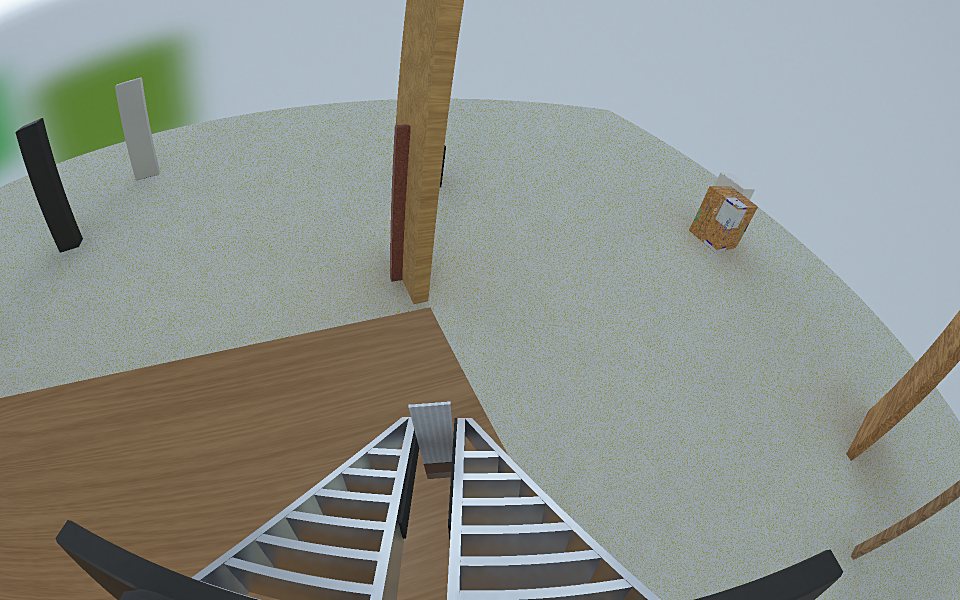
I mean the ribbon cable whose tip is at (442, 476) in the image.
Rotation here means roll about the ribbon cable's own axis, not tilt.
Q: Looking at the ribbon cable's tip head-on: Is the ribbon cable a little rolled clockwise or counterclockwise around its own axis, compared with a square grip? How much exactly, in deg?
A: 7 degrees clockwise
